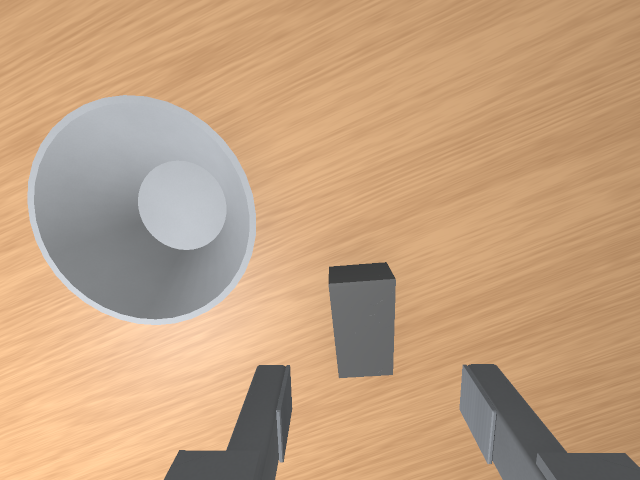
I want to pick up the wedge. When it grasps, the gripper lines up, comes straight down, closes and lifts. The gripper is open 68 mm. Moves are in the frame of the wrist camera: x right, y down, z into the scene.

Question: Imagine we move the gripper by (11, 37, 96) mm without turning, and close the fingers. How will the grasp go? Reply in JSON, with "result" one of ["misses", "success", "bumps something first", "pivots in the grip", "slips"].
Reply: {"result": "misses"}

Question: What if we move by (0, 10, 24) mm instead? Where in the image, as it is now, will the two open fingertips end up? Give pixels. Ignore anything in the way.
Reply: (295, 386) and (440, 386)

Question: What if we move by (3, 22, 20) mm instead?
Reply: (302, 416) and (449, 417)

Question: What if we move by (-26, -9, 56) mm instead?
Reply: (253, 329) and (373, 328)

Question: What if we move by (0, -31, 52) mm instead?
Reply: (299, 291) and (422, 290)

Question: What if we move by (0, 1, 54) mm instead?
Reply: (299, 348) and (421, 348)

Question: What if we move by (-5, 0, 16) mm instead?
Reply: (282, 371) and (433, 371)
